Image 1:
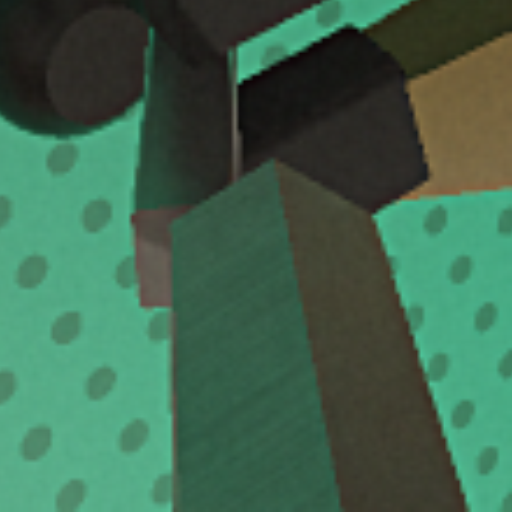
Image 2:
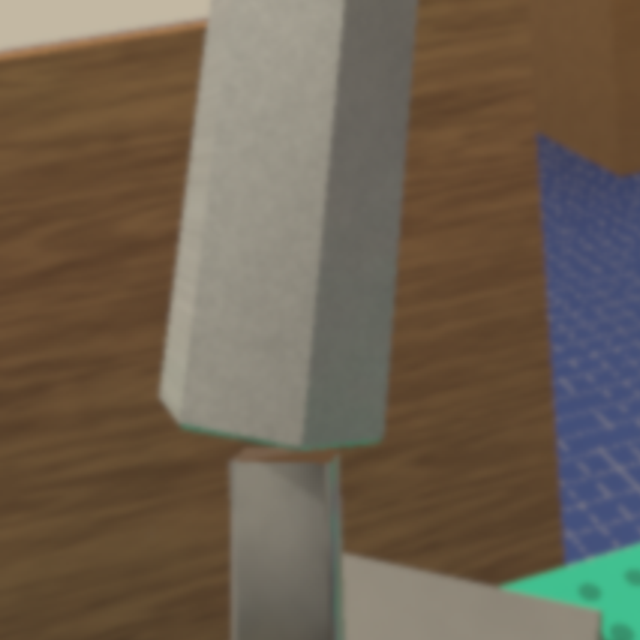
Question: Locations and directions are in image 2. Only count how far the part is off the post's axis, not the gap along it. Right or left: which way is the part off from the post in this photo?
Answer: It's off to the left.
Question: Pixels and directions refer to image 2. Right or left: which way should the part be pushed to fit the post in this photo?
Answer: It should be pushed to the right.
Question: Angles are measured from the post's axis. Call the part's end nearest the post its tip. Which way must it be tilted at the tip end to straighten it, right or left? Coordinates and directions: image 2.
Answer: right
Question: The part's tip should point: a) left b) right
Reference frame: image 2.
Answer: b
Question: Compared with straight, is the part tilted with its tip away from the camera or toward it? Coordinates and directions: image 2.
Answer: It's tilted with its tip away from the camera.
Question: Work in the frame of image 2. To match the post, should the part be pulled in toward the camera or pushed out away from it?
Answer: Pushed out
